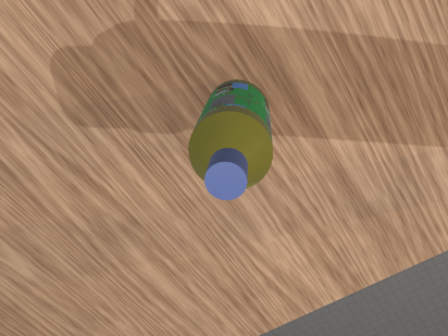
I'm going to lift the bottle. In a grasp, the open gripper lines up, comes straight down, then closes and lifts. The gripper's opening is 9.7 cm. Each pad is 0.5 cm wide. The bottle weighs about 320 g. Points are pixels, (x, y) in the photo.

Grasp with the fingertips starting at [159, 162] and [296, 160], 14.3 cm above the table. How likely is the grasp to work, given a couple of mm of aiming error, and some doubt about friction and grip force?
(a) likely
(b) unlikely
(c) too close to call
a
